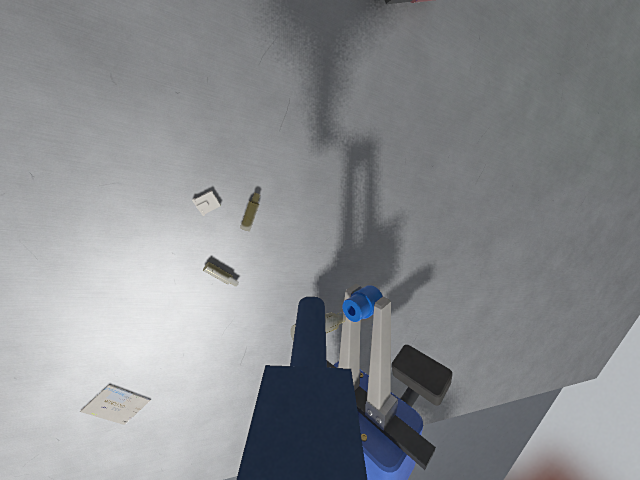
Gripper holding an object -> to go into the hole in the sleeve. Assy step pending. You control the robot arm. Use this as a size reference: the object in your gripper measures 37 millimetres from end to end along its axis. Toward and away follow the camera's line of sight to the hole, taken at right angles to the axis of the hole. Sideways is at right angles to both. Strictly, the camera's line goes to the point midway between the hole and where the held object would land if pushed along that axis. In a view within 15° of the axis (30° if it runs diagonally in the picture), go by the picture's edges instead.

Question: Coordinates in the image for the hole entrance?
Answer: (351, 310)
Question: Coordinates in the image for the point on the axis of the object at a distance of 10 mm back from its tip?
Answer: (331, 321)
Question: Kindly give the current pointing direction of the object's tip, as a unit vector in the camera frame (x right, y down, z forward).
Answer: [0.70, -0.03, 0.71]
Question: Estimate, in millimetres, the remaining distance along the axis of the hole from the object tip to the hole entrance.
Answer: 9.1 mm
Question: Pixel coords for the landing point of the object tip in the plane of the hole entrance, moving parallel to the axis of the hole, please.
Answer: (351, 311)
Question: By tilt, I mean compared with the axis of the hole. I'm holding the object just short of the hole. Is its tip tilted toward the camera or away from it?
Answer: Away from the camera.
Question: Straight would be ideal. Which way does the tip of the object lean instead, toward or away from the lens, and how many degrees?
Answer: Away from the lens, 7°
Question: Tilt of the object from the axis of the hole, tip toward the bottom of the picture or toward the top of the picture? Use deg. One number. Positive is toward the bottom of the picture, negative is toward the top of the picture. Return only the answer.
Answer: 7
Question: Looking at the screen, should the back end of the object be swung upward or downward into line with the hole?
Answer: downward
